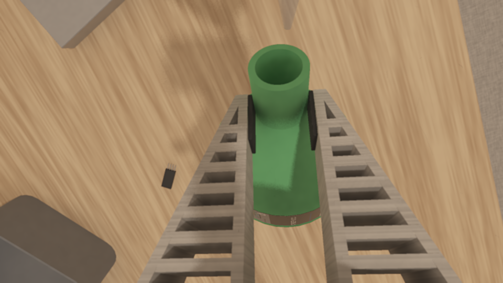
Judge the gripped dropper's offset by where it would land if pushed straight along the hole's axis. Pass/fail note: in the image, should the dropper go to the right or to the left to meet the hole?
To the left
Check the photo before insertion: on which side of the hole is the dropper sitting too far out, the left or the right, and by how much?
The right, 3.1 mm
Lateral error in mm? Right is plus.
3.1 mm
